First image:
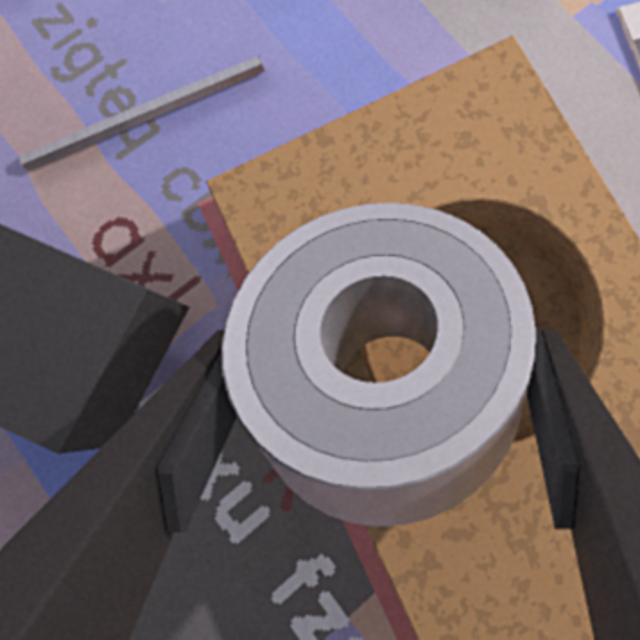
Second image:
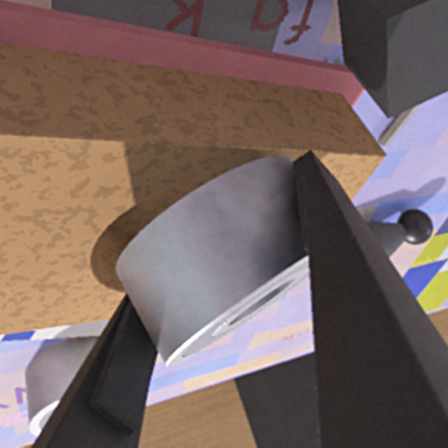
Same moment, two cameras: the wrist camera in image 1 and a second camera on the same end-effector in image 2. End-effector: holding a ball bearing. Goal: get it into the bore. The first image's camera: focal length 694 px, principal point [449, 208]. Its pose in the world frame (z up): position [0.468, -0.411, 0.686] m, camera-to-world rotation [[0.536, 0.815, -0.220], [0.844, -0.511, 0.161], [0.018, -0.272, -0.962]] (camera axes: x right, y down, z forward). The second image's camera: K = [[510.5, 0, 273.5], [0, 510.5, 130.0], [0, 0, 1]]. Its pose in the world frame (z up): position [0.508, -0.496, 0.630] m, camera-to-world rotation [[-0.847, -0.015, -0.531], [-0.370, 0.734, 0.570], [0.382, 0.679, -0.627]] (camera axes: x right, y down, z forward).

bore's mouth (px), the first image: [480, 317]
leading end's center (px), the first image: [390, 383]
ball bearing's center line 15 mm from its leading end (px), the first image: [382, 343]
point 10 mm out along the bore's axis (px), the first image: [483, 310]
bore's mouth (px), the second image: [184, 242]
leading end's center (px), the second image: [210, 218]
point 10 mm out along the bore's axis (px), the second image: [195, 277]
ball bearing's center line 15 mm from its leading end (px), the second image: [248, 278]
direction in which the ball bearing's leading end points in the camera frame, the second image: [-0.56, -0.76, 0.33]
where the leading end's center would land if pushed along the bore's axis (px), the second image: [200, 192]
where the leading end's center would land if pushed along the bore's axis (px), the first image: [393, 384]
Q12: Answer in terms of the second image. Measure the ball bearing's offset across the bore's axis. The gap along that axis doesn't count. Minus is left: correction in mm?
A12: -7 mm
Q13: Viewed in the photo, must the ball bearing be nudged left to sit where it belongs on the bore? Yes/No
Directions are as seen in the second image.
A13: Yes
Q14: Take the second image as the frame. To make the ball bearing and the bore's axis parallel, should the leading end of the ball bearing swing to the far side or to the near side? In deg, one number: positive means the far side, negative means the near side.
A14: +17
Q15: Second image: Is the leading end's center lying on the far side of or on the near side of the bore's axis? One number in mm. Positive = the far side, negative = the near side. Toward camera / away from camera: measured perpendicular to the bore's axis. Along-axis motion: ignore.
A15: -17
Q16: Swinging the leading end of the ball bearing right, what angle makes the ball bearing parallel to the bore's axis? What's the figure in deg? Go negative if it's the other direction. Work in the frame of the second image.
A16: +11
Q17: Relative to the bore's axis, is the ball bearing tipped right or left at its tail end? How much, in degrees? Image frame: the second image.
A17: 11° right
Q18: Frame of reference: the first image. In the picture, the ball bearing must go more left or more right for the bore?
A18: More right
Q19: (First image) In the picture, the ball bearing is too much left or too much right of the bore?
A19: Too much left
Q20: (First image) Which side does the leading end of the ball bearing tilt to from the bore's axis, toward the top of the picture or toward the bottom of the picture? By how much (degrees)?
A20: 20° down
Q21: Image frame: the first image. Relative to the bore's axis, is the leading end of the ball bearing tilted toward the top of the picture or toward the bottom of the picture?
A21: down
